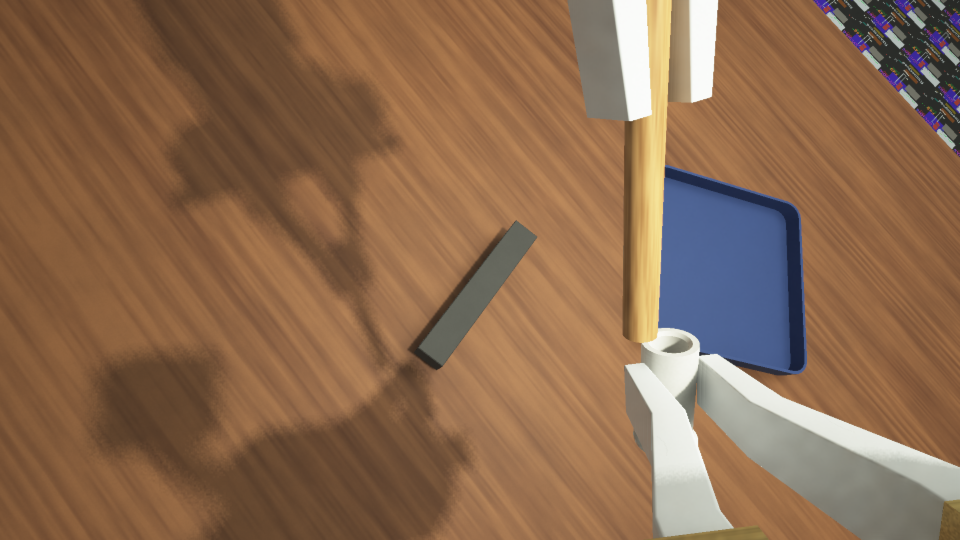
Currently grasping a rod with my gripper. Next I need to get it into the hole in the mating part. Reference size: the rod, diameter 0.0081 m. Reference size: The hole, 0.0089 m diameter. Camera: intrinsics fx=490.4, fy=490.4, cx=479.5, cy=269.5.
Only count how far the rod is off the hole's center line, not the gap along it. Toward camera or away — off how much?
6.2 mm toward the camera.
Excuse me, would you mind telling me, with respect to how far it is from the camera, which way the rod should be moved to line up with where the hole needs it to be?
Farther from the camera
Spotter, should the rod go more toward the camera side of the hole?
No
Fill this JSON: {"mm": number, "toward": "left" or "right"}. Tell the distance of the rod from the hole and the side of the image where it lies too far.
{"mm": 7.1, "toward": "left"}
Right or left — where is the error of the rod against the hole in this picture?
Left
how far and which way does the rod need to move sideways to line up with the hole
7.1 mm right
